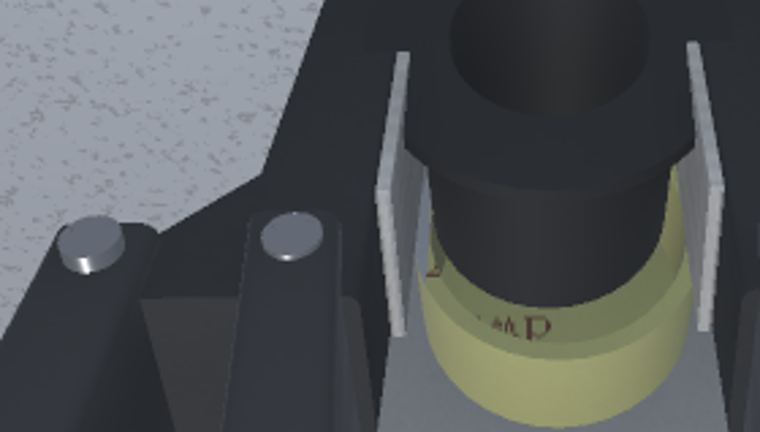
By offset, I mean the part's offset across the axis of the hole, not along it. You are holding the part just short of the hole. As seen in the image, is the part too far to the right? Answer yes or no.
No
